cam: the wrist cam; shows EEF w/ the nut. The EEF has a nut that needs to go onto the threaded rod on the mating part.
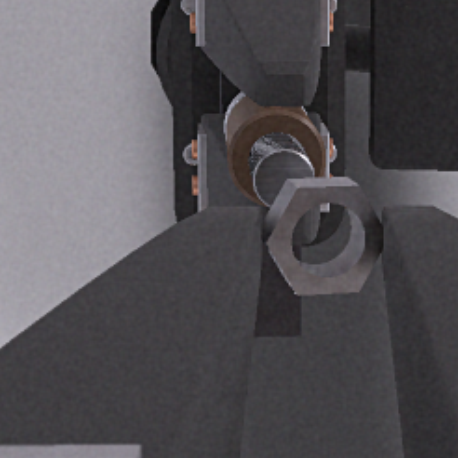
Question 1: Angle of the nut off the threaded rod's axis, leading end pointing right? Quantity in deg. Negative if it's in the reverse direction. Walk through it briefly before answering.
Leading end at (316, 229)
10 mm back along its center line: (334, 246)
If it were straight, that would be at (323, 246)
The difference has a component of 11.7 px right
At about 8.7 px/mm, that's 11.7 / 8.7 = 1.3 mm
Its rear end leans asin(1.3 / 10) = 7° that way, so its leading end points left
Answer: -7
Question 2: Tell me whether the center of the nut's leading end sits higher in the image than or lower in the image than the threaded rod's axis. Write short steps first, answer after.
Leading end at (316, 229), threaded rod at (284, 180)
Gap along the axis ≈ 2.2 mm
Pushed straight on, it lands at (315, 225)
Its miss has a component of 46.1 px down in the image
Scale that way ≈ 7.97 px/mm
Offset = 46.1 / 7.97 = 5.8 mm
Answer: Lower
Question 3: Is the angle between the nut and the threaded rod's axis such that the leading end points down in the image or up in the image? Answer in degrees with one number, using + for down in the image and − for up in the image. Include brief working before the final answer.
Leading end at (316, 229)
10 mm back along its center line: (334, 246)
If it were straight, that would be at (323, 246)
The difference has a component of 0.4 px down in the image
At about 8.57 px/mm, that's 0.4 / 8.57 = 0.0 mm
Its rear end leans asin(0.0 / 10) = 0° that way
Answer: 0
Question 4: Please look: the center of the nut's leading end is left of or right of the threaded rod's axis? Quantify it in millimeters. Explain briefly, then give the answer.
Leading end at (316, 229), threaded rod at (284, 180)
Gap along the axis ≈ 2.2 mm
Pushed straight on, it lands at (315, 225)
Its miss has a component of 30.6 px right
Scale that way ≈ 8.07 px/mm
Offset = 30.6 / 8.07 = 3.8 mm
Answer: Right, 3.8 mm
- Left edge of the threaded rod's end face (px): (253, 180)
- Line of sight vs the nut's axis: 17°
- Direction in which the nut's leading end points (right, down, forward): [-0.22, -0.14, 0.97]
